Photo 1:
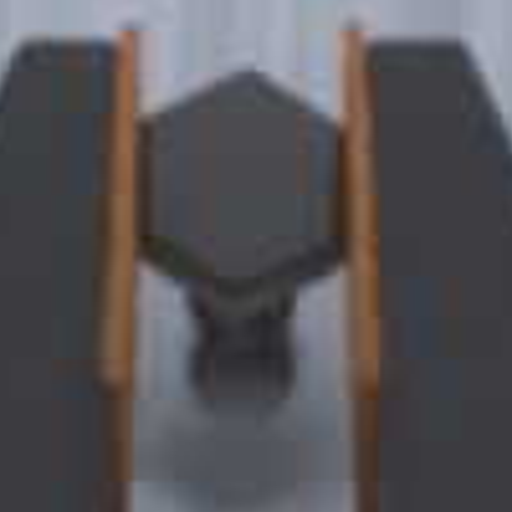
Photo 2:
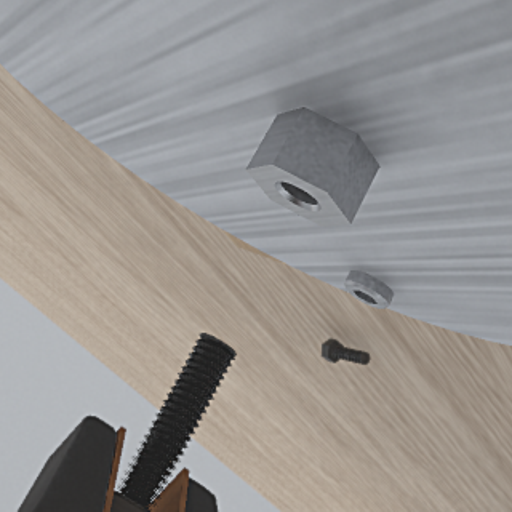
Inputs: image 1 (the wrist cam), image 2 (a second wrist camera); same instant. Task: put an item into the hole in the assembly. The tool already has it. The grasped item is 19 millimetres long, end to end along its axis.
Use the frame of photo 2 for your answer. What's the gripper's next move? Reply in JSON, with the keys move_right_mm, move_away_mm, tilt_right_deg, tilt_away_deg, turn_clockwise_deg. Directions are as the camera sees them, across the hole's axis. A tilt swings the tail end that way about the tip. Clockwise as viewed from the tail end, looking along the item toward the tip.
{"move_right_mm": 0.0, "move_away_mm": 0.1, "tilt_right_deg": 0, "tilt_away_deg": 0, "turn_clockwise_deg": 0}
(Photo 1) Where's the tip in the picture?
(241,296)
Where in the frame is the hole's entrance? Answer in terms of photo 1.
(241,367)
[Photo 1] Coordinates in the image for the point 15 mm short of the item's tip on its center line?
(241,206)
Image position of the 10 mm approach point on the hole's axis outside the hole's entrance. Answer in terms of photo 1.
(241,322)
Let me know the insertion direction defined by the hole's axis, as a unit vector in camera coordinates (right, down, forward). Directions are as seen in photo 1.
[0.00, 0.30, 0.95]
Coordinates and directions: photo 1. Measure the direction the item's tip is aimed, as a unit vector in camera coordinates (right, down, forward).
[0.00, 0.30, 0.95]
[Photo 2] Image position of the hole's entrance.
(297,196)
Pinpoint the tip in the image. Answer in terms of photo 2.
(219,343)
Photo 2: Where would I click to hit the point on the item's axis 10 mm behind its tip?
(161,449)
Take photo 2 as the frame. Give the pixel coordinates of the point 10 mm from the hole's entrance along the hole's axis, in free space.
(248,287)
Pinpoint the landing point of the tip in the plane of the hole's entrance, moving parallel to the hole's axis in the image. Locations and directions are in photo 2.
(298,196)
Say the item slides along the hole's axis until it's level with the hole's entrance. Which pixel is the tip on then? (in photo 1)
(241,370)
